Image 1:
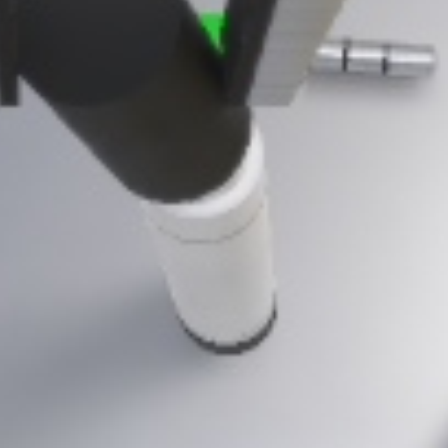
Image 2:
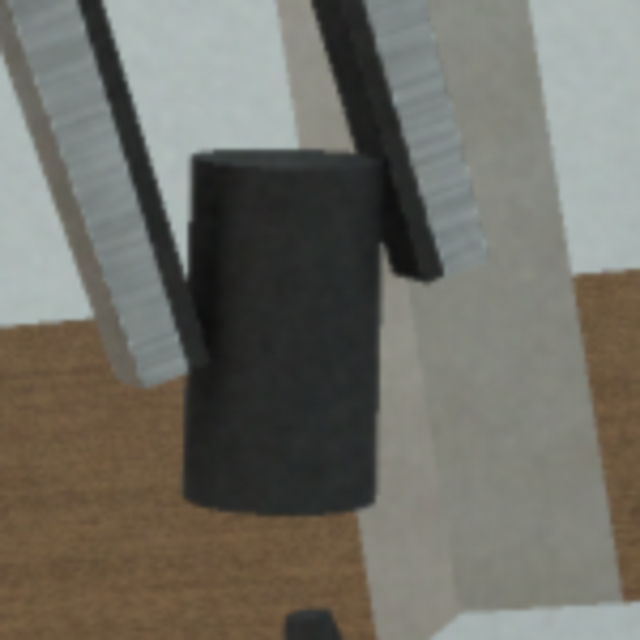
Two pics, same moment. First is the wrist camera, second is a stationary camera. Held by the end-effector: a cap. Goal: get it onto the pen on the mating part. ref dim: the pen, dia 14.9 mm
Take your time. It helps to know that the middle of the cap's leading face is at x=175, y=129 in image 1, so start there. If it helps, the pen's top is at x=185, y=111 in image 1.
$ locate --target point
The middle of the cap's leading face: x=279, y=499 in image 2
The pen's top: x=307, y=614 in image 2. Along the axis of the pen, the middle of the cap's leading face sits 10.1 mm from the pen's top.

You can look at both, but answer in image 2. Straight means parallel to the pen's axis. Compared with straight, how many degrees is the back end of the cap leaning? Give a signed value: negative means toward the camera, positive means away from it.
+2°

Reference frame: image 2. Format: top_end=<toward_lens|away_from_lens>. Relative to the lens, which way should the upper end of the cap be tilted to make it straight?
top_end=toward_lens

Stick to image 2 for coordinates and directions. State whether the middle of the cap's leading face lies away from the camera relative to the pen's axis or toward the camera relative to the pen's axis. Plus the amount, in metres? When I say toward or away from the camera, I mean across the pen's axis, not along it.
away, 0.0058 m

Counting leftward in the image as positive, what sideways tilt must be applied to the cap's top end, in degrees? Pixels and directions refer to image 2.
11°

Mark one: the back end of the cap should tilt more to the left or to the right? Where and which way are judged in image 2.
left
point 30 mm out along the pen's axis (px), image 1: x=166, y=20
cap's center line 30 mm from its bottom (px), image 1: x=101, y=32
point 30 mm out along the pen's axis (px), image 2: x=258, y=306
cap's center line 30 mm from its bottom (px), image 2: x=287, y=190
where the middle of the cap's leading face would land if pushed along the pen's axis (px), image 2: x=295, y=602
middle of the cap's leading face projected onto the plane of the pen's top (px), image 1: x=182, y=155
